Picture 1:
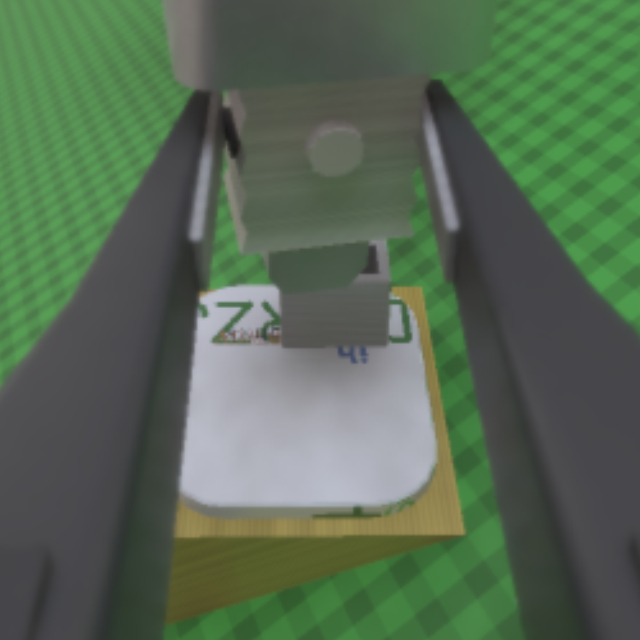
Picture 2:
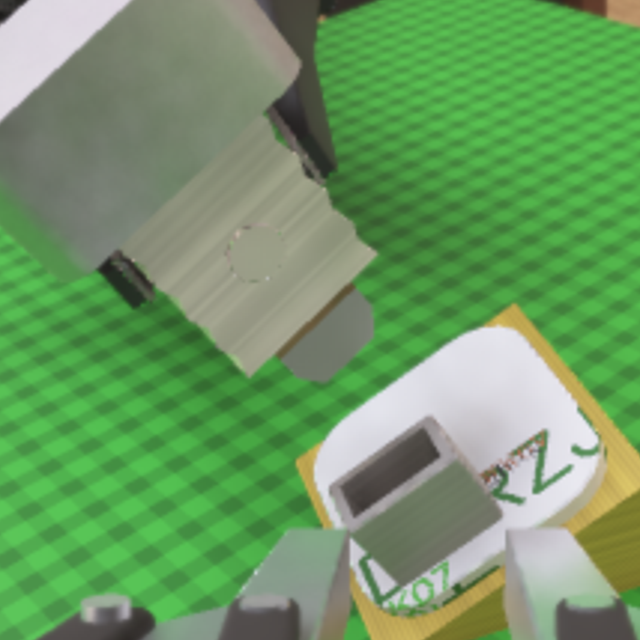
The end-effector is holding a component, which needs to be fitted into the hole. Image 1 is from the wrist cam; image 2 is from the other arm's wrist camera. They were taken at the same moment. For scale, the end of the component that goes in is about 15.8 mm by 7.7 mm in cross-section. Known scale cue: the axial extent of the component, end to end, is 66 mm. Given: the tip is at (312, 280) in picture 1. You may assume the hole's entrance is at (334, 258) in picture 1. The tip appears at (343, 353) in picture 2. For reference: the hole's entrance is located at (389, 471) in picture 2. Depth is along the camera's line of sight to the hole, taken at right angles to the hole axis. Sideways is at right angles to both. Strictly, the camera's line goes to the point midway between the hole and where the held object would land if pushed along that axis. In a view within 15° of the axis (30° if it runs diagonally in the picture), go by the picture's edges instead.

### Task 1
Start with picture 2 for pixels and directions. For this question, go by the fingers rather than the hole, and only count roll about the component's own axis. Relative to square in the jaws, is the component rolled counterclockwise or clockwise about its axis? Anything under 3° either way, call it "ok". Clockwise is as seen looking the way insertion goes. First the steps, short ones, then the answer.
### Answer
Across its tip, its midline runs from (319, 376) to (367, 330)
Square in the fingers, that would run from (317, 373) to (369, 333)
So it's rolled about 11° counterclockwise
Answer: Counterclockwise

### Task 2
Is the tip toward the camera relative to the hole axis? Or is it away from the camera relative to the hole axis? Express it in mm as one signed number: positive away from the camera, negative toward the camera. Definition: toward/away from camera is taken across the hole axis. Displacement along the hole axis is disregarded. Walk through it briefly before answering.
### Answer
Picture 2: tip at (343, 353), hole at (389, 471)
Picture 1: tip at (312, 280), hole at (334, 258)
Let g be the gap along the axis, d the offset away from picture 2's camera, and s the offset to the right in picture 2
s ≈ 6.6 mm
In picture 2 it looks 18.8 mm out along the axis: 0.76 g + 0.65 d - 0.02 s = 18.8
In picture 1 it looks -3.5 mm out along the axis: 0.75 g - 0.65 d - 0.12 s = -3.5
Solving: g = 10.7 mm, d = 16.6 mm
Answer: +16.6

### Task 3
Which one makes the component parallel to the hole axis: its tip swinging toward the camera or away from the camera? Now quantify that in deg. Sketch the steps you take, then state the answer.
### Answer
If it were straight, the component would be seen about 55° from end-on
It's seen about 55° from end-on
Its back end leans 55 - 55 = 0°
Answer: 0°

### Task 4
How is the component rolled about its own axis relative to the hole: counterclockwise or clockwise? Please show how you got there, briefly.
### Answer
Across its tip, its midline runs from (319, 376) to (367, 330)
Matched to the hole, that would run from (317, 373) to (369, 333)
So it's rolled about 11° counterclockwise
Answer: Counterclockwise

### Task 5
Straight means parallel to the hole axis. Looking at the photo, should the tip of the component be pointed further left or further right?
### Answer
It should be pointed further left.

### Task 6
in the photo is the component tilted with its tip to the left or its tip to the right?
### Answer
right
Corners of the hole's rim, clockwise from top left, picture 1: (290, 245), (376, 243), (379, 273), (290, 274)
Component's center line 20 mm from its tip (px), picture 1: (315, 179)
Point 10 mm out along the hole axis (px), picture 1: (334, 216)
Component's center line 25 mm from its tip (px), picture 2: (247, 248)
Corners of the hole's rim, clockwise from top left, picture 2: (339, 486), (423, 426), (441, 456), (354, 518)
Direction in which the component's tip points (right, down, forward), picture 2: [0.51, 0.57, 0.65]
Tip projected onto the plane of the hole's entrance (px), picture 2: (377, 394)
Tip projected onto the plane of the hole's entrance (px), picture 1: (312, 328)
